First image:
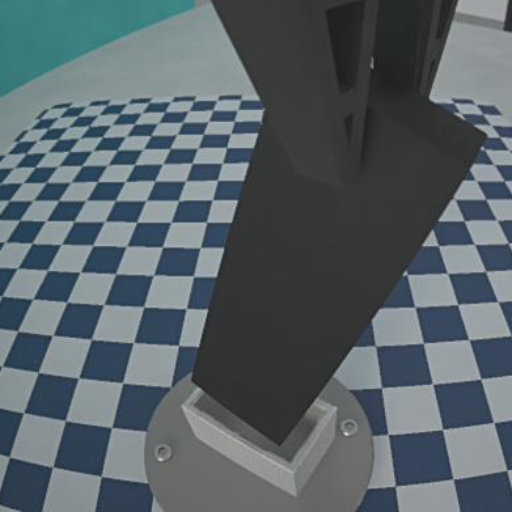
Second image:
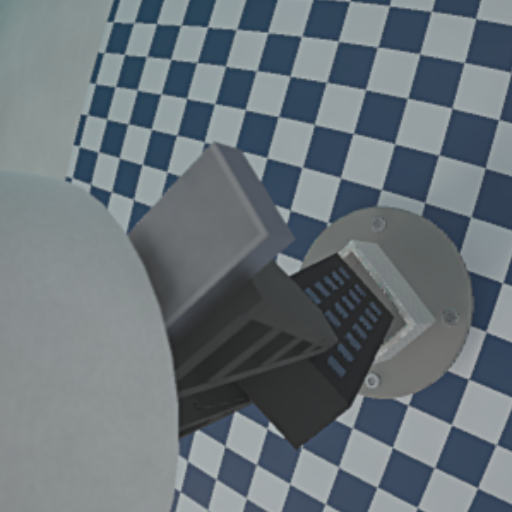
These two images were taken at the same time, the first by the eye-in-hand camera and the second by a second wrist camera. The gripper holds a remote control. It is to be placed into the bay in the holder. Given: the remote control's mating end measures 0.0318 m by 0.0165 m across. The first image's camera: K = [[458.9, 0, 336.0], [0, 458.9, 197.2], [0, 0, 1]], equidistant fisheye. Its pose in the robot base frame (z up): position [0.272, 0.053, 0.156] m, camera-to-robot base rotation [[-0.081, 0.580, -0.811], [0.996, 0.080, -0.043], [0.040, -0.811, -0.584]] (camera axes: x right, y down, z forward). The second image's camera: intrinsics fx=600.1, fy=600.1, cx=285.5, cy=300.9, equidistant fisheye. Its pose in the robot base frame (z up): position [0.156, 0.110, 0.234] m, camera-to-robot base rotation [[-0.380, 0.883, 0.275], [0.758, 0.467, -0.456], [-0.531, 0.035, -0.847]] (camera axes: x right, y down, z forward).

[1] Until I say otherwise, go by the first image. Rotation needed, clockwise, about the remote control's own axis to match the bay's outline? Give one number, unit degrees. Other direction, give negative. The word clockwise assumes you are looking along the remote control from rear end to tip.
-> 0
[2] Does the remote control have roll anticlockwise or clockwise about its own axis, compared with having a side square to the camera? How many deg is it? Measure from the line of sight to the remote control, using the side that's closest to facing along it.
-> 12° clockwise
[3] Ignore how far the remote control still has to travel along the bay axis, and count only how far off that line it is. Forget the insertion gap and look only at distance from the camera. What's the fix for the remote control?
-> Move it toward the camera.
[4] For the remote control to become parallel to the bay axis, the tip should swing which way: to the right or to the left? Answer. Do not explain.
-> Right
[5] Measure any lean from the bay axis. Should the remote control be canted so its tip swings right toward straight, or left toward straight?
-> Right
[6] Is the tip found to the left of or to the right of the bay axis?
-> Left
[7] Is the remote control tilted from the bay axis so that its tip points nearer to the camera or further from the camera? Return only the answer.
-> Further
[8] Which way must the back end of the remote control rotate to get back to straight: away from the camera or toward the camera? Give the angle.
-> Away from the camera, 6°
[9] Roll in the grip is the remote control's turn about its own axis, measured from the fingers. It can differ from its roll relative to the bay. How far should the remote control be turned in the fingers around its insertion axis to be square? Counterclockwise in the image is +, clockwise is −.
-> -4°
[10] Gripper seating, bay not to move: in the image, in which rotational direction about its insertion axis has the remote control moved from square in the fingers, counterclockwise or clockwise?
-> Counterclockwise
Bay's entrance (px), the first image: (257, 408)
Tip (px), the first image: (249, 396)
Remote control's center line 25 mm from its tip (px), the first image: (270, 353)
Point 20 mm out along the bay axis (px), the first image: (250, 373)
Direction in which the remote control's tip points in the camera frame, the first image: [-0.35, 0.75, 0.56]
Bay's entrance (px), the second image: (359, 303)
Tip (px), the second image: (349, 299)
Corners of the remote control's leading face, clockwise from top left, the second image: (305, 281), (336, 252), (394, 316), (361, 345)
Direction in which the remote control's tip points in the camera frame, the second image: [0.27, -0.17, 0.95]
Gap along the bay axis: 5.6 mm
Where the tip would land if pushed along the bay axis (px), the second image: (355, 298)
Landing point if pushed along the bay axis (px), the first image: (251, 404)
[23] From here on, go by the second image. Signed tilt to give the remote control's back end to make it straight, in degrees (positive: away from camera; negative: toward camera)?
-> +16°
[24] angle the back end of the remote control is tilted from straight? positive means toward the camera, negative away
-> +16°
